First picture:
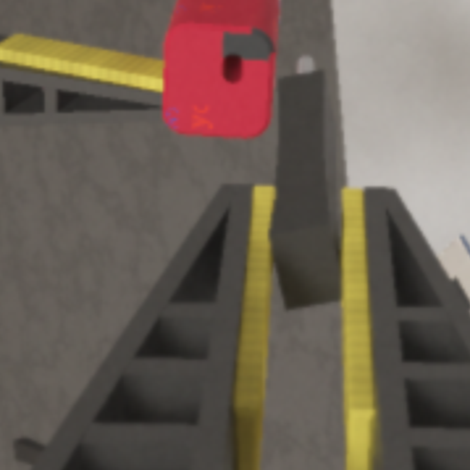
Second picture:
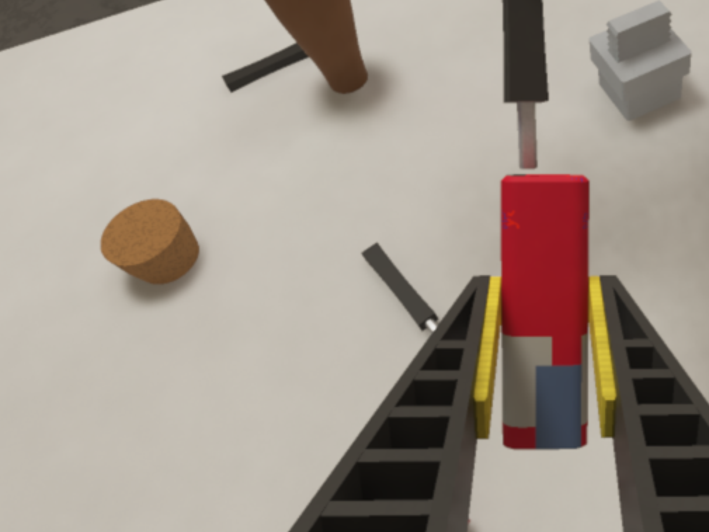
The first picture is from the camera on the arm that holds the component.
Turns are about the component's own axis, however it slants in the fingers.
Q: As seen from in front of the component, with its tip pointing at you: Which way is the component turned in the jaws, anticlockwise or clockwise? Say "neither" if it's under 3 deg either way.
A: Clockwise
